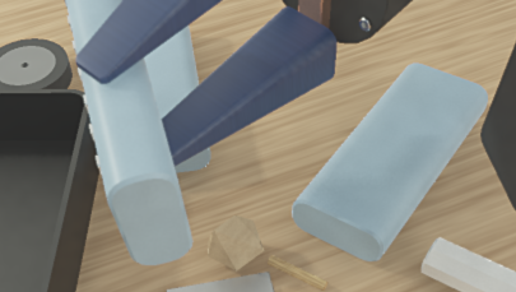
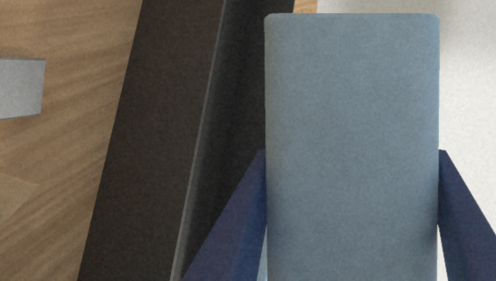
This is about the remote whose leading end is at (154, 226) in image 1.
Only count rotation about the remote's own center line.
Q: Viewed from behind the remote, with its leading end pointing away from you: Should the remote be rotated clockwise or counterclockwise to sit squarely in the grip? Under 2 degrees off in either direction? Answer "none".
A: none

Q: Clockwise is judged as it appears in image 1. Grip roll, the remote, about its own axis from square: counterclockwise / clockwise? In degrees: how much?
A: 0 degrees
